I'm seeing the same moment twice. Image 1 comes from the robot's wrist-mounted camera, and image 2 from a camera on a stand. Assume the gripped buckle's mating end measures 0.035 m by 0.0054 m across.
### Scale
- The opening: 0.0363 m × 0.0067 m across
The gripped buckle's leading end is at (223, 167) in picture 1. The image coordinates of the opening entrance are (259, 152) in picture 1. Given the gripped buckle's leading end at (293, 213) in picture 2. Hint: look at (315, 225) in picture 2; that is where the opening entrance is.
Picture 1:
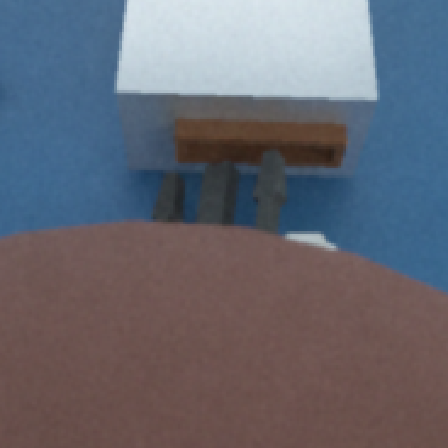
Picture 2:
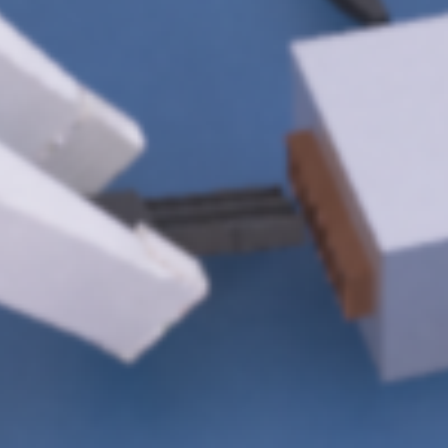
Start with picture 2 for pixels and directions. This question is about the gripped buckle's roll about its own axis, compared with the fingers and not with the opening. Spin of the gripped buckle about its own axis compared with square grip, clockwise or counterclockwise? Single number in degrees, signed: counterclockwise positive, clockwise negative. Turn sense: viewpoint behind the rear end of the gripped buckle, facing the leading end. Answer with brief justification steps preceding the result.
Across its leading end, its midline runs from (292, 199) to (294, 227)
Square in the fingers, that would run from (293, 202) to (293, 224)
So it's rolled about 27° counterclockwise
So: +27
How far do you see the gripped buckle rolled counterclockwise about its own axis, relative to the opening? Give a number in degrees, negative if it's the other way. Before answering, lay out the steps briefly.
Across its leading end, its midline runs from (292, 199) to (294, 227)
Matched to the opening, that would run from (293, 202) to (293, 224)
So it's rolled about 30° counterclockwise
So: +30
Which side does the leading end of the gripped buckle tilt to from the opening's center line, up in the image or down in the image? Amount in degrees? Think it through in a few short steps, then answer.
Leading end at (293, 213)
20 mm back along its center line: (185, 224)
If it were straight, that would be at (187, 234)
The difference has a component of 10.1 px up in the image
At about 5.41 px/mm, that's 10.1 / 5.41 = 1.9 mm
Its rear end leans asin(1.9 / 20) = 5° that way, so its leading end points down in the image
So: down, 5 degrees
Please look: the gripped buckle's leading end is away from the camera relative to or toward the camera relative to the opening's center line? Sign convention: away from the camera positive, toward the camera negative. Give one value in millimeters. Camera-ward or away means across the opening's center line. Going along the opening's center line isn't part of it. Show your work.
Picture 2: leading end at (293, 213), opening at (315, 225)
Picture 1: leading end at (223, 167), opening at (259, 152)
Let g be the gap along the axis, d the offset away from picture 2's camera, and s the offset downward in picture 2
s ≈ -2.9 mm
In picture 2 it looks 3.5 mm out along the axis: 0.98 g + 0.18 d = 3.5
In picture 1 it looks -9.1 mm across the axis (right is positive): -0.77 d + 0.64 s = -9.1
Solving: g = 1.8 mm, d = 9.4 mm
So: +9.4
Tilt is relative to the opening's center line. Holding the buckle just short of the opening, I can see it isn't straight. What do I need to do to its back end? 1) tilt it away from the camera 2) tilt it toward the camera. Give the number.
2
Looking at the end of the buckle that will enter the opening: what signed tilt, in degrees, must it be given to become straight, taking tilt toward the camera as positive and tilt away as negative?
-3°
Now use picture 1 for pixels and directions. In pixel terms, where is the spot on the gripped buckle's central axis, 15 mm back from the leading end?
(214, 219)
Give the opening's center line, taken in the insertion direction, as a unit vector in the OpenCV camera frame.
[0.02, -0.85, 0.53]
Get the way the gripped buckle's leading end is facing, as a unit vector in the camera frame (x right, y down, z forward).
[0.12, -0.83, 0.55]
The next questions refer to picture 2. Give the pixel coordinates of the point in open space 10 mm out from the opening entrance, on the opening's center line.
(261, 235)
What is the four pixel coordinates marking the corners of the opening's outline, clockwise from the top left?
(288, 149), (342, 277), (342, 304), (289, 176)
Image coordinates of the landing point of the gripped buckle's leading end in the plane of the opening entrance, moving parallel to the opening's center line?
(302, 211)
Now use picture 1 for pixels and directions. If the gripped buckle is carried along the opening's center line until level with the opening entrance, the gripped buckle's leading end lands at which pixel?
(223, 161)
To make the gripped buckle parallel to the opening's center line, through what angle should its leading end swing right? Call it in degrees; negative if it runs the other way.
-6
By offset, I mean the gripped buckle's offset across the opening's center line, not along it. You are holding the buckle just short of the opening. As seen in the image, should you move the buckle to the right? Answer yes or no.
Yes
